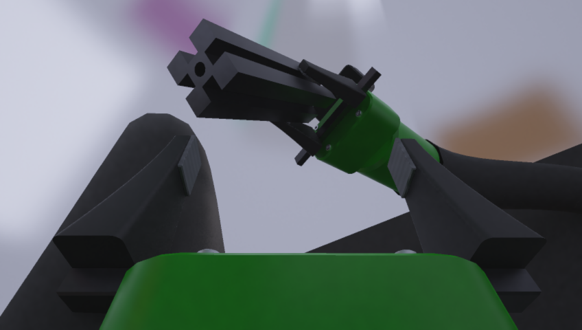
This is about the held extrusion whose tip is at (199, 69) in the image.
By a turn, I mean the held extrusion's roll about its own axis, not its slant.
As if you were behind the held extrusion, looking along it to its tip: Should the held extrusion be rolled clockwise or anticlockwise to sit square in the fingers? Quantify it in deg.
Clockwise, 10.5°
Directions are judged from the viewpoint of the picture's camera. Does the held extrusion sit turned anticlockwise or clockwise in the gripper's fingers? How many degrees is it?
Clockwise, 10.5°
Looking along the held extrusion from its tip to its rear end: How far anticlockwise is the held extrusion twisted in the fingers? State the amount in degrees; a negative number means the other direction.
-10.5
